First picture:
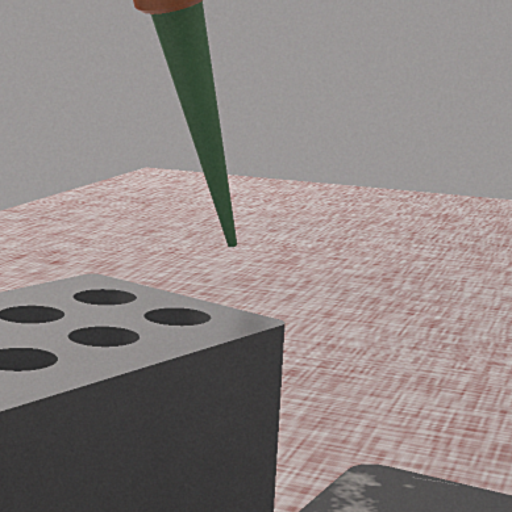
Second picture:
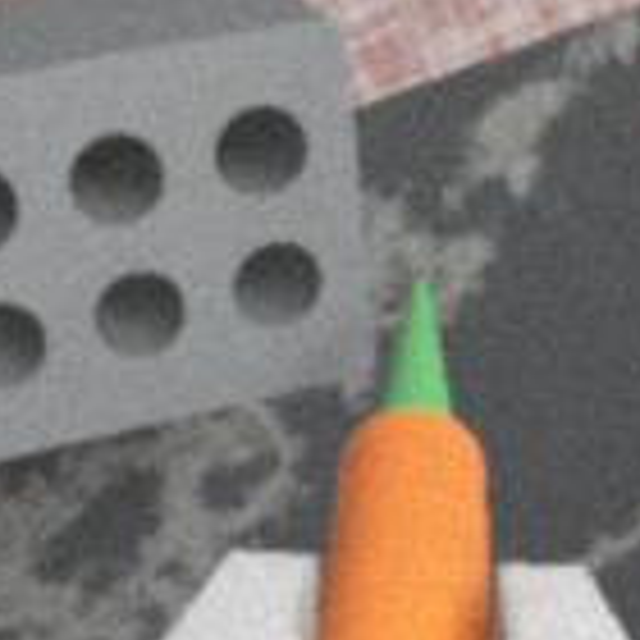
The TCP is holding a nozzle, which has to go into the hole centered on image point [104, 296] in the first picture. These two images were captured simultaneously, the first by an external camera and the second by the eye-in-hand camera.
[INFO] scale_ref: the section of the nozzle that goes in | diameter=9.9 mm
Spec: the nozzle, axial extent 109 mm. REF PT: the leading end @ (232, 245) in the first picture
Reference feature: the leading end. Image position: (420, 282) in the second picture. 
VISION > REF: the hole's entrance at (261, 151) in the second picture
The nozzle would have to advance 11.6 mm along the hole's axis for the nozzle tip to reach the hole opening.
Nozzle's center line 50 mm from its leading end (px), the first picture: (175, 5)
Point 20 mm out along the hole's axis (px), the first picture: (106, 200)
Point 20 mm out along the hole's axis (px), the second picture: (298, 196)
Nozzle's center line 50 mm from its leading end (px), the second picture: (411, 464)
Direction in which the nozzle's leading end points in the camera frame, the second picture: [0.02, -0.47, 0.88]
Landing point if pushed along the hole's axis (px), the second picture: (393, 253)
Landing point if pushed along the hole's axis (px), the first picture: (230, 300)
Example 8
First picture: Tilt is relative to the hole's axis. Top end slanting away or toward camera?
toward
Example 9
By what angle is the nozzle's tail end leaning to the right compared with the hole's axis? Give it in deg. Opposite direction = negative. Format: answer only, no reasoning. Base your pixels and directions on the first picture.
-15
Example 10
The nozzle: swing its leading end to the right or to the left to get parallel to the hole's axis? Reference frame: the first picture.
Left
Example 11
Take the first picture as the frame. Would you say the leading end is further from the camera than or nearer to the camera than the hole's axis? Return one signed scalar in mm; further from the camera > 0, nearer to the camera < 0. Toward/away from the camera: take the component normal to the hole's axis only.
0.4
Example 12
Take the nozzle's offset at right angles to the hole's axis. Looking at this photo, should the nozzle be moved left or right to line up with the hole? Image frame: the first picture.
It should be moved left.
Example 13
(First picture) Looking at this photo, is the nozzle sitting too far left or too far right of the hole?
It's sitting too far right.
